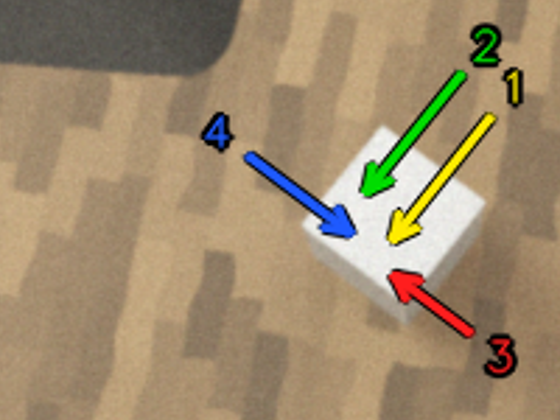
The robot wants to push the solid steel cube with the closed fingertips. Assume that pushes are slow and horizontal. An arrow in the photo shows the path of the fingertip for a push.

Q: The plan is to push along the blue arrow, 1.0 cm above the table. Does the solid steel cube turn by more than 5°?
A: Yes.
